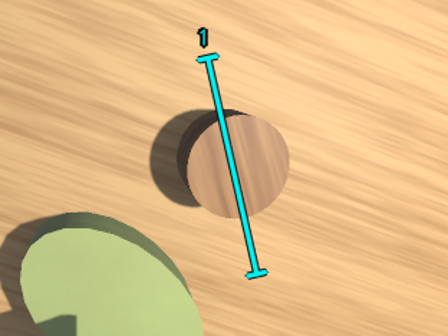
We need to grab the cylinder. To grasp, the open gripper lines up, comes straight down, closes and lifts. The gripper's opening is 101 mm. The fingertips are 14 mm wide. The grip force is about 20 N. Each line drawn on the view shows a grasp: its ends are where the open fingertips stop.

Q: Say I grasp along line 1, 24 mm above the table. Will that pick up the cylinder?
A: Yes
